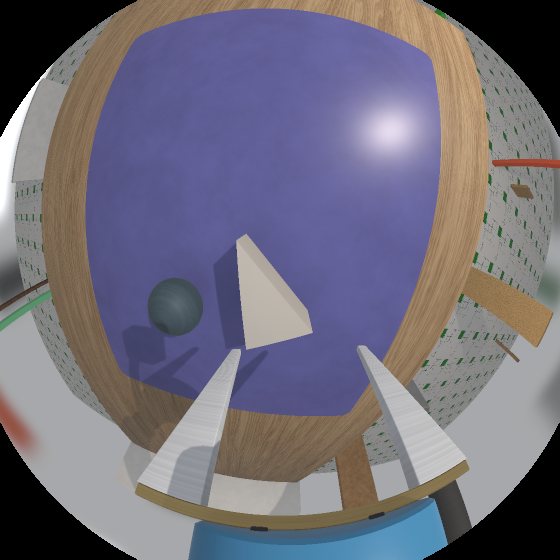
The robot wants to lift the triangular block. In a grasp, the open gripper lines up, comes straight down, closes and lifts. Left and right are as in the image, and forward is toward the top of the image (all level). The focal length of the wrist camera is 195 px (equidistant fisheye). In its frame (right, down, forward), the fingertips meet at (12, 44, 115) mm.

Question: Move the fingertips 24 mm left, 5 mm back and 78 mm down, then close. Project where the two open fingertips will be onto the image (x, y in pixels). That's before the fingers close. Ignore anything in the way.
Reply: (232, 301) and (306, 301)

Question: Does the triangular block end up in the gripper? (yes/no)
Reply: yes

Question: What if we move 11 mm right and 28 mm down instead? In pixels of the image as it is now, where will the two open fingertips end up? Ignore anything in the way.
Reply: (261, 326) and (358, 323)

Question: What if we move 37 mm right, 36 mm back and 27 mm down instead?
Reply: (295, 362) and (376, 355)

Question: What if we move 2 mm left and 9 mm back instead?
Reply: (239, 361) and (351, 358)

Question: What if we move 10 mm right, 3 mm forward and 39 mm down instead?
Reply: (262, 316) and (353, 313)

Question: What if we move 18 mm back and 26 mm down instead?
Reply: (248, 347) and (342, 344)

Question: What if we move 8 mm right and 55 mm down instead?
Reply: (261, 309) and (345, 307)

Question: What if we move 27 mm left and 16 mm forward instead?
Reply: (195, 327) and (318, 329)

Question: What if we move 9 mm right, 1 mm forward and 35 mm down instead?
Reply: (260, 321) and (353, 318)
